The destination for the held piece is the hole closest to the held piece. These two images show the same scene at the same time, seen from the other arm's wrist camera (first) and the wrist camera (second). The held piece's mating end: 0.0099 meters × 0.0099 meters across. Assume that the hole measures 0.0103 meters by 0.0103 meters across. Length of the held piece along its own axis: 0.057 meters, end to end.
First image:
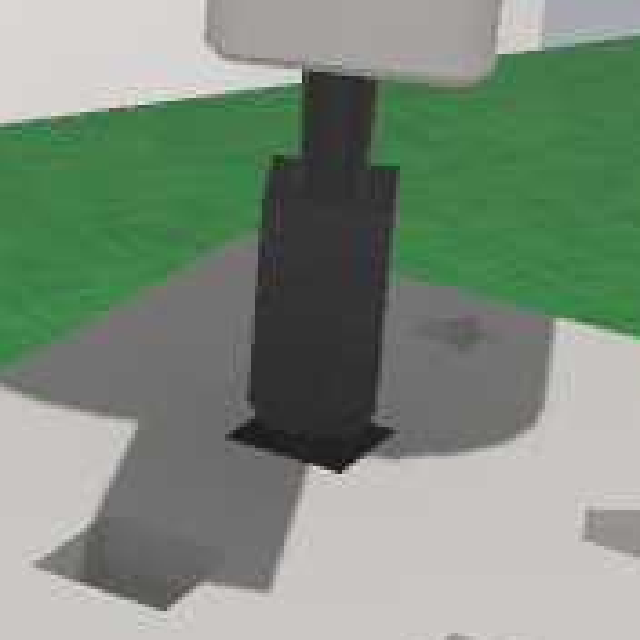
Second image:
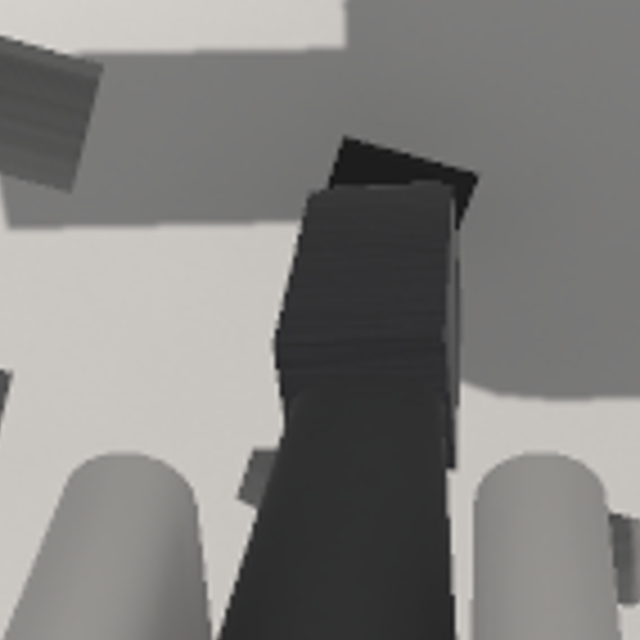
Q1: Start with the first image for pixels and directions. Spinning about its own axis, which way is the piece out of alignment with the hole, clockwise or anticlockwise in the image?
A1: It's out anticlockwise.

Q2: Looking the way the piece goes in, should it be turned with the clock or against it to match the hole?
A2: With it

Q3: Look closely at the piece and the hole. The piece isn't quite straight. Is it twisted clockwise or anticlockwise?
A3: anticlockwise

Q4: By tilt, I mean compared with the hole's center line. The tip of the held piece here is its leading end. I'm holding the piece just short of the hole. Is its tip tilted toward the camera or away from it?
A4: Away from the camera.
